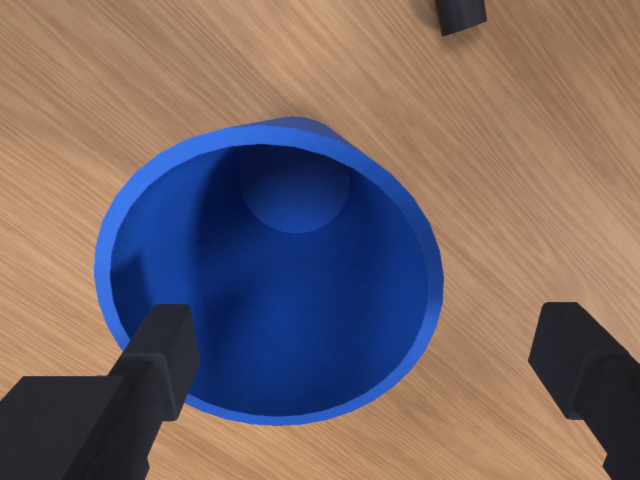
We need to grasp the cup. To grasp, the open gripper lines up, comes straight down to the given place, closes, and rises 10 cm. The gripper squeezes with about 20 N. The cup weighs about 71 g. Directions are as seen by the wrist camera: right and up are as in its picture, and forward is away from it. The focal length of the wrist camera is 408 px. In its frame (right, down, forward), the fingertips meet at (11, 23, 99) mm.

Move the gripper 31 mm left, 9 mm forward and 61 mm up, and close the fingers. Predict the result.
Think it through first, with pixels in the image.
Open fingertips: (89, 97) and (398, 95)
Their height above the table: 64 mm
Way in: clear.
The fingers overlap it by 35 mm from their tips.
They only catch its edge, so the first finger pushes it aside.
Answer: A finger catches its edge, and pushes it aside.
